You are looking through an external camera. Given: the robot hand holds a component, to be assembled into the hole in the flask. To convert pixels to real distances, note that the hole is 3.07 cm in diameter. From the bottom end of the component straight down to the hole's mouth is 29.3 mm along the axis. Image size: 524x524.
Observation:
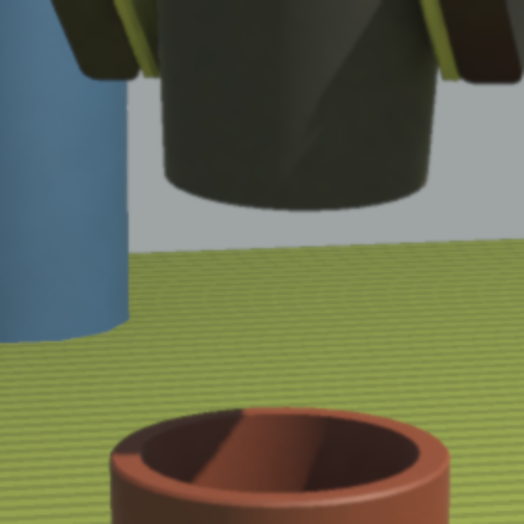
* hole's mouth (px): [279, 451]
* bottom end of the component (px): [295, 173]
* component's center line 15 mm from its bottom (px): [299, 36]
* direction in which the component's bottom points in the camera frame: [-0.02, 0.92, 0.39]
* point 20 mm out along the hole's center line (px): [279, 272]
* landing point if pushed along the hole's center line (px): [296, 432]
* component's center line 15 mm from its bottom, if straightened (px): [295, 34]

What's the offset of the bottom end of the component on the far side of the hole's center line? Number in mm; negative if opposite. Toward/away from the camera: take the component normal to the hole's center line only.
7.3

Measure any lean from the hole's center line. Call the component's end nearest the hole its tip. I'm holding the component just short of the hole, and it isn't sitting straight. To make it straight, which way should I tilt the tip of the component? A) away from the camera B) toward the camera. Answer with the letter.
B

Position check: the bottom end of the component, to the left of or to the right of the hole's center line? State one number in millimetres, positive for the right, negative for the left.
1.8

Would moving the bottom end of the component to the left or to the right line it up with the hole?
left
